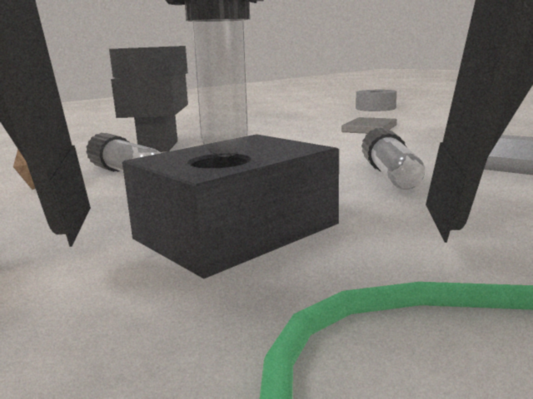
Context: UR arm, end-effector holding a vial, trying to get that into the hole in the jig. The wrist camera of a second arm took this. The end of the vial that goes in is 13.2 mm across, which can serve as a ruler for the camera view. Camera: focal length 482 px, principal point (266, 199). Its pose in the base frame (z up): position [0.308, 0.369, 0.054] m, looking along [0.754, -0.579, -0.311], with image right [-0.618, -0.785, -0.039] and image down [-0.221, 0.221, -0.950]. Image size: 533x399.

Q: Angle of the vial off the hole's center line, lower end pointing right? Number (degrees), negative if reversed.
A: -1
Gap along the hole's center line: 0.000 m

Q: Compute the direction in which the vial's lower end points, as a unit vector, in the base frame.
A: [0.01, 0.01, -1.00]
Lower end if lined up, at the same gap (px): (219, 160)
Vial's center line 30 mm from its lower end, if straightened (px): (218, 43)
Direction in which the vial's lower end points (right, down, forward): [0.03, 0.95, 0.31]

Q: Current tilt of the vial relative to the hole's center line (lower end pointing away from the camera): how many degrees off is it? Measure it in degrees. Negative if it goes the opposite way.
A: 0

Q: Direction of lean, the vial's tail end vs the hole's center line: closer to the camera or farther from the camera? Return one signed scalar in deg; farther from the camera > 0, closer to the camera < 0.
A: 0
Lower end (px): (225, 155)
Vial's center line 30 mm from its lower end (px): (219, 43)

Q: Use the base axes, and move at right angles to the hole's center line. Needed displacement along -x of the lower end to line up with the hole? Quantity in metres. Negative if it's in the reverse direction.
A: 0.003
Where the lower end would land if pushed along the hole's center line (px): (225, 156)
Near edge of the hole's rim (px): (219, 167)

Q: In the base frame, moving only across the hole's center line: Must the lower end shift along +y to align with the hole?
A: Yes
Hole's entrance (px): (219, 160)
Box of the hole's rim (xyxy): [190, 154, 248, 167]

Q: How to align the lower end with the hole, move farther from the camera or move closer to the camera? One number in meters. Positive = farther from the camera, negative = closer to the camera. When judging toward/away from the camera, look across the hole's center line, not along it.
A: -0.005

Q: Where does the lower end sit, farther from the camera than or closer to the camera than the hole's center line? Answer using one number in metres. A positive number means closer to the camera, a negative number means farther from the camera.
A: -0.005
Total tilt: 1°
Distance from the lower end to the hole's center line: 0.005 m
